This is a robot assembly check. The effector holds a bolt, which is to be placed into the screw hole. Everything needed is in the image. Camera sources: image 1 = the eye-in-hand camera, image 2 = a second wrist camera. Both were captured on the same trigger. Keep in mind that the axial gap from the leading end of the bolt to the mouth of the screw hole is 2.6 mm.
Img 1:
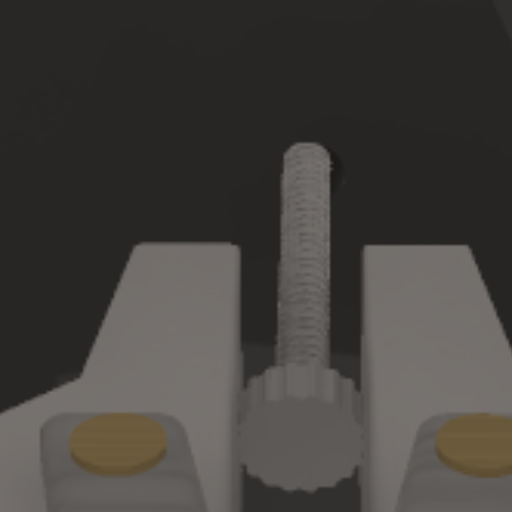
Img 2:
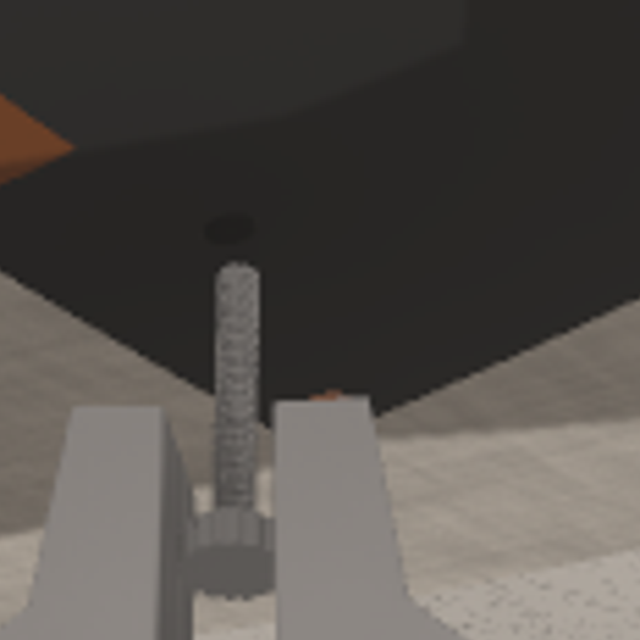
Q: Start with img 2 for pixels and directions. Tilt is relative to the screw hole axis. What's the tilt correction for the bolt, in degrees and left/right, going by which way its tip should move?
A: 9° left
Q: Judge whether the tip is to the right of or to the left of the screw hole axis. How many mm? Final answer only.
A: 0.0 mm
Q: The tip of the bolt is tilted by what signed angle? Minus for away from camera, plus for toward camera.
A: -11°
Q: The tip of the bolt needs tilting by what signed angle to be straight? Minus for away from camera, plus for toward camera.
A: +11°
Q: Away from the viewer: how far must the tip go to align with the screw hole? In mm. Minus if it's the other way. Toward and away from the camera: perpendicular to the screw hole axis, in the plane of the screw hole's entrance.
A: -2.3
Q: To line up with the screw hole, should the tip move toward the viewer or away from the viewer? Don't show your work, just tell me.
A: toward
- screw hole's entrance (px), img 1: [313, 173]
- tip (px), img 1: [307, 159]
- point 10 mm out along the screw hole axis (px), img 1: [285, 249]
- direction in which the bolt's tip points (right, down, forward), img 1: [0.03, -0.64, 0.77]
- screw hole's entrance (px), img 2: [229, 229]
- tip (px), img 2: [238, 276]
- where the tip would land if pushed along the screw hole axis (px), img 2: [232, 245]
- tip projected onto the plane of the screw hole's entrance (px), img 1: [314, 140]
